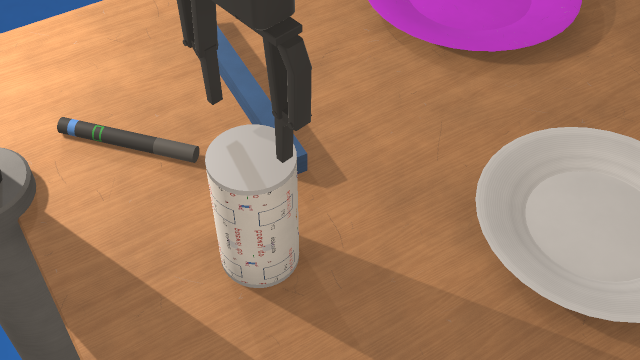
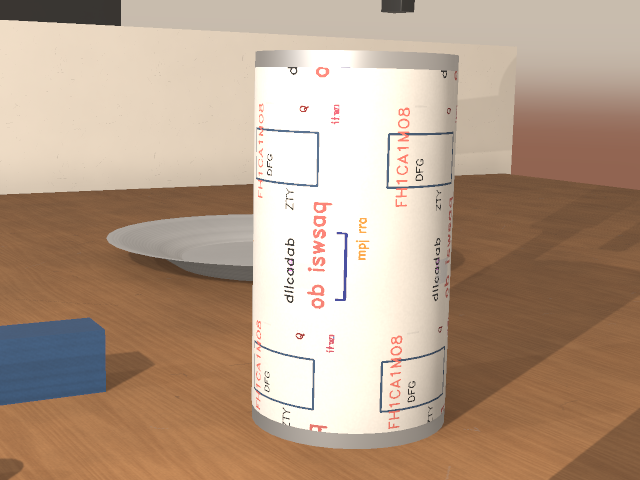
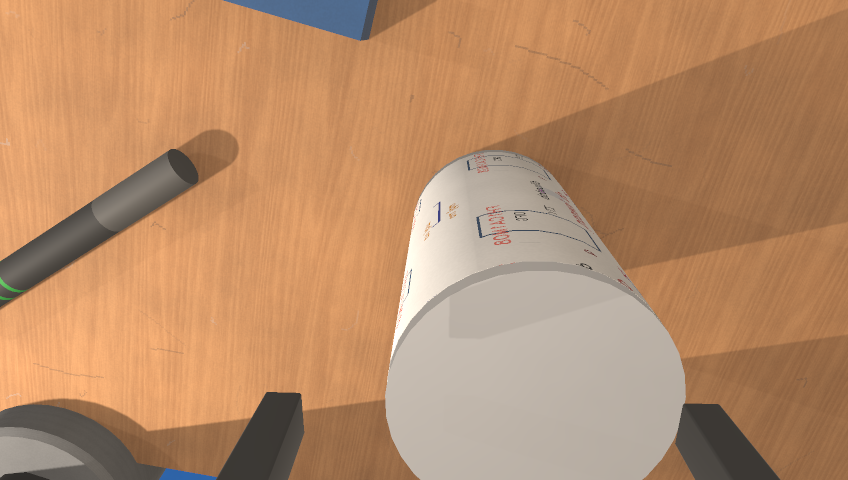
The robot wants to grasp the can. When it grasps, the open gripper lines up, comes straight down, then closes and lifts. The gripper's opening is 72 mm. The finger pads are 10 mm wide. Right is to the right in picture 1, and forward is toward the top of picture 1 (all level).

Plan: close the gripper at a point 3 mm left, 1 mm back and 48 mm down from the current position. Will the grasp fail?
Yes
